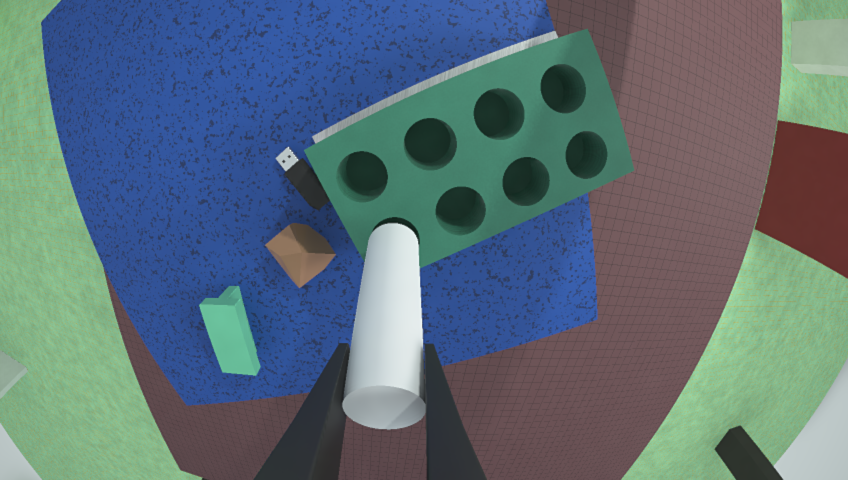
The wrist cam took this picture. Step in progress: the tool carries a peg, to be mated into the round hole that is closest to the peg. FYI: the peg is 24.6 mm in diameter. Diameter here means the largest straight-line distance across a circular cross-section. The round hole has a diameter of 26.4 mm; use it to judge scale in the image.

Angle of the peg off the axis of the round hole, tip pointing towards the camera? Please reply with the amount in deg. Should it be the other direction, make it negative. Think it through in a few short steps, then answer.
If it were straight, the peg would be seen about 21° from end-on
It's seen about 32° from end-on
Its back end leans 32 - 21 = 11° away from the camera, so its tip points towards the camera
Answer: 11

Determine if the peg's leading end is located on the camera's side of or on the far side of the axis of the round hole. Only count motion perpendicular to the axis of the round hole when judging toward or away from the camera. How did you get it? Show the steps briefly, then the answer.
Tip at (393,245), round hole at (394,241)
Gap along the axis ≈ 13.0 mm
Pushed straight in, it lands at (394,236)
Its miss has a component of 4.4 px towards the camera
Scale that way ≈ 1.79 px/mm
Offset = 4.4 / 1.79 = 2.5 mm
Answer: Camera's side

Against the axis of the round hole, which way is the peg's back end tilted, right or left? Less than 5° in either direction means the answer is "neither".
neither
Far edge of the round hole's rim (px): (392,263)
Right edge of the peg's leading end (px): (417,247)
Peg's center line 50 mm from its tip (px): (388,314)
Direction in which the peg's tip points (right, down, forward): [-0.04, -0.51, 0.86]
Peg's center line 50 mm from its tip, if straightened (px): (387,294)
